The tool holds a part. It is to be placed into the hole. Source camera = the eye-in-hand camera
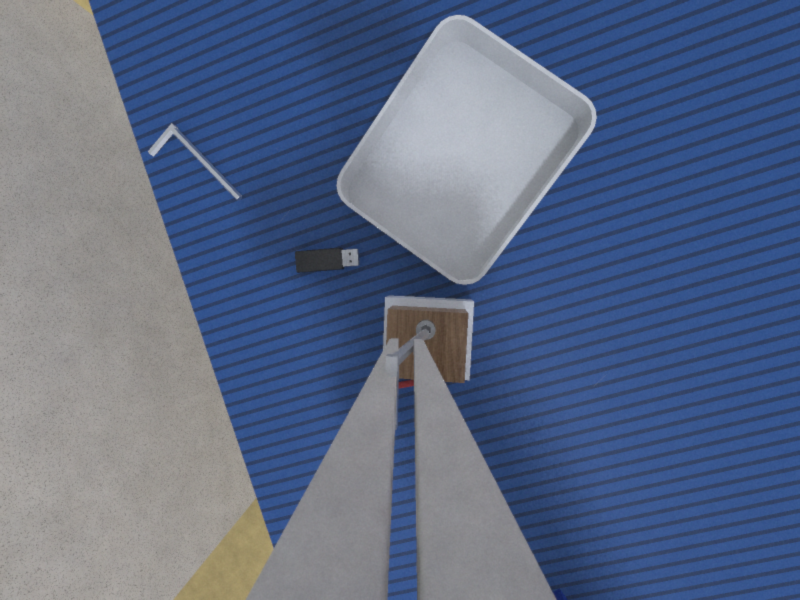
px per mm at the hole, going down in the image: 1.7
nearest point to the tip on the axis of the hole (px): [425, 330]
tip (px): [425, 333]
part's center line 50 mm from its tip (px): [406, 349]
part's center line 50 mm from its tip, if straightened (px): [421, 351]
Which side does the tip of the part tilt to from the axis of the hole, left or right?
right
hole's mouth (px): [425, 330]
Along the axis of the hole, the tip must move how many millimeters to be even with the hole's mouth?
Unclear from nearly end-on: probably 0 to 8 mm. A look from the side would settle it.
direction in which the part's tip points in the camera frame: [0.24, -0.06, 0.97]
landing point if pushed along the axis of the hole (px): [425, 332]
